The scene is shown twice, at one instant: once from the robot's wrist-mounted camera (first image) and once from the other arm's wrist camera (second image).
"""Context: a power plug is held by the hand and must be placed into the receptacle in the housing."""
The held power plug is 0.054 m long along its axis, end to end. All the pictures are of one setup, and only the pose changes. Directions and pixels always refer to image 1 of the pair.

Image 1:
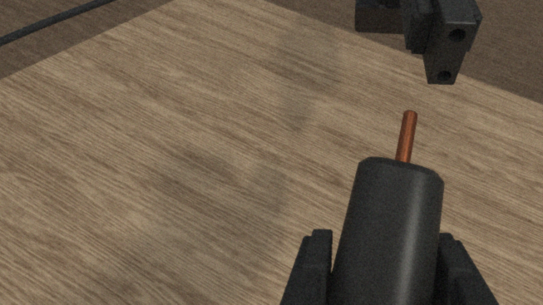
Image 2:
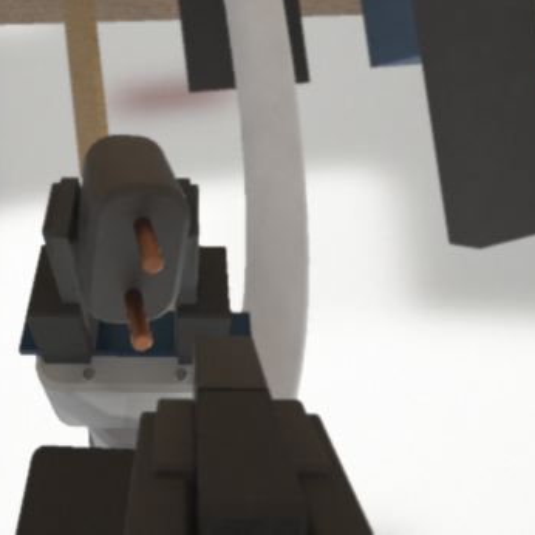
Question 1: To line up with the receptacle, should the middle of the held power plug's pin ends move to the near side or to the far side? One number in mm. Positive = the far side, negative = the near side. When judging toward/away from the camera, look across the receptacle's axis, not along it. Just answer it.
-7.7

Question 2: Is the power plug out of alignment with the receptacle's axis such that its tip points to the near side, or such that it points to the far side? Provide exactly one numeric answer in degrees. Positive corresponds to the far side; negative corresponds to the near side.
-12.9

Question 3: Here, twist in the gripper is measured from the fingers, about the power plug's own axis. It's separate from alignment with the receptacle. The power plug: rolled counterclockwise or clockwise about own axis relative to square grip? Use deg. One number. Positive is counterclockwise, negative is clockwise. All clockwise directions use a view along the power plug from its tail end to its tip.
7.5

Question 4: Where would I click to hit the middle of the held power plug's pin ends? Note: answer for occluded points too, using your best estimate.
(409, 122)

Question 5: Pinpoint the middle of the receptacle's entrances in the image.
(449, 57)

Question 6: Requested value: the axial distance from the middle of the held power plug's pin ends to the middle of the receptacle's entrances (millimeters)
19.4

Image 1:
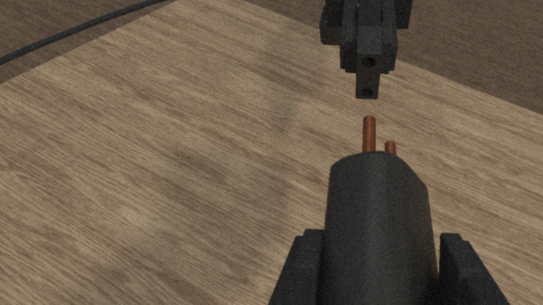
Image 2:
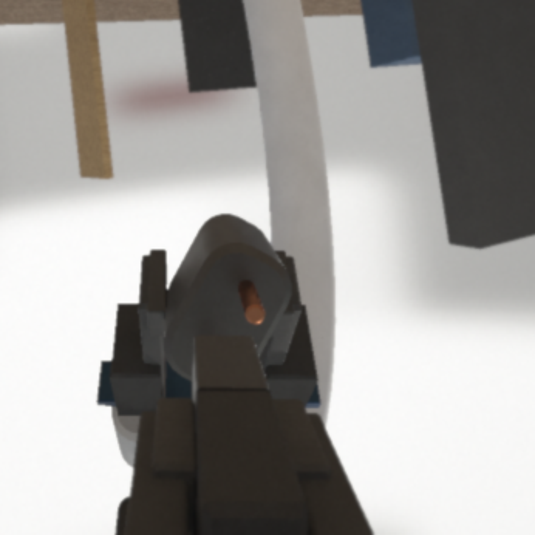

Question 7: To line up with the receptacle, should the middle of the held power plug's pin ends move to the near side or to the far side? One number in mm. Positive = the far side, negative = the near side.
-0.2

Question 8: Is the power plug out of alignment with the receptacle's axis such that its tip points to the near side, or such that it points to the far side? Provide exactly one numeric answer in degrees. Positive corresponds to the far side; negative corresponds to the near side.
-2.1

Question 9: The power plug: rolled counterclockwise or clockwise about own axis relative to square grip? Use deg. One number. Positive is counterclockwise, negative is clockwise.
28.1

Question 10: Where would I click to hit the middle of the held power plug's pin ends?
(380, 131)

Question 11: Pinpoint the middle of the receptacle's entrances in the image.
(367, 78)

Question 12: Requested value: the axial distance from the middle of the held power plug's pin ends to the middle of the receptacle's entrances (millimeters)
26.7

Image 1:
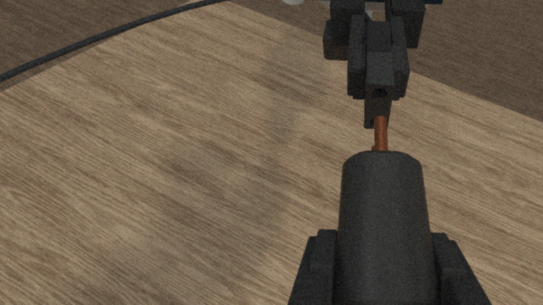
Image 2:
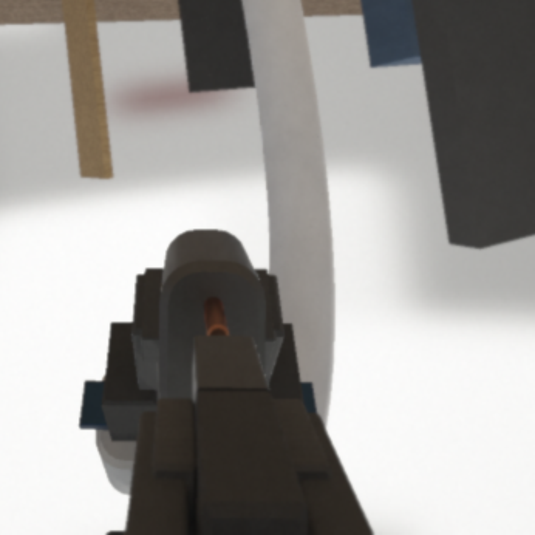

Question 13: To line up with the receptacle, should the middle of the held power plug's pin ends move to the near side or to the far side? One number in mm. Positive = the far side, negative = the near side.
0.0

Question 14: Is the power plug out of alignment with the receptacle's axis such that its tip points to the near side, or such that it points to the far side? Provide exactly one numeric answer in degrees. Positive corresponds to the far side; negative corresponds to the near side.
0.0

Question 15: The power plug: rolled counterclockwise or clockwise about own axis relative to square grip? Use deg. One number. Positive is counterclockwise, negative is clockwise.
0.0

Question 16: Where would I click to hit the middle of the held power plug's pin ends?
(378, 133)

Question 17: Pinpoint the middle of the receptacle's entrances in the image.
(377, 108)

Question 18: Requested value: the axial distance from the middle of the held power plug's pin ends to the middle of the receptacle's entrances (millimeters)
11.7

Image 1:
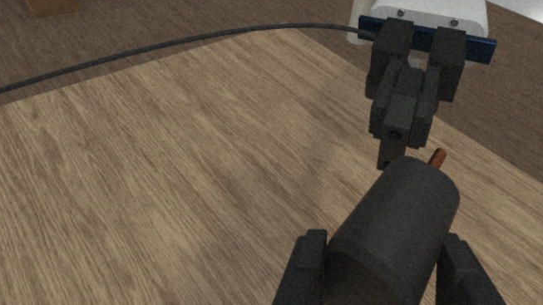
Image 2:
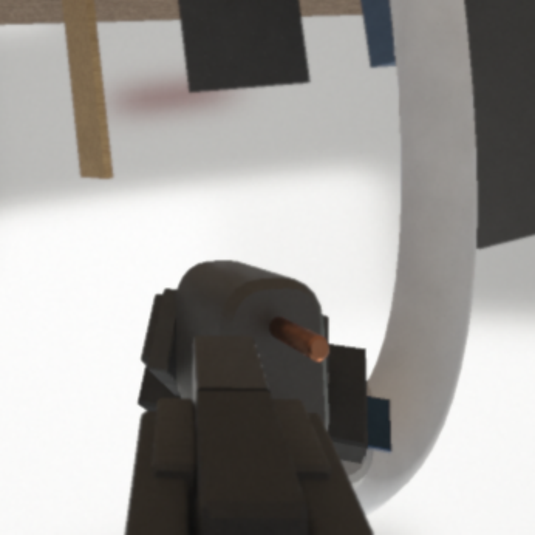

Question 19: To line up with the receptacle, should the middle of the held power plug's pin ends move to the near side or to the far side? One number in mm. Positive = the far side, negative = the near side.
-2.1

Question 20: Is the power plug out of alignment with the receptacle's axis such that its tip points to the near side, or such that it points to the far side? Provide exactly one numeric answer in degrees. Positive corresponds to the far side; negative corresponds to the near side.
9.4

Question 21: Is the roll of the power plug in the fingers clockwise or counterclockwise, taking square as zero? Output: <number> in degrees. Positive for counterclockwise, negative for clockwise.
-5.5

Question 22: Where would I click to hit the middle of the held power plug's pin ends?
(435, 170)

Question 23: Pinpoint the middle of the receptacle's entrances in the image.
(391, 151)

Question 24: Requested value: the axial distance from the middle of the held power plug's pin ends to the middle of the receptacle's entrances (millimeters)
2.1
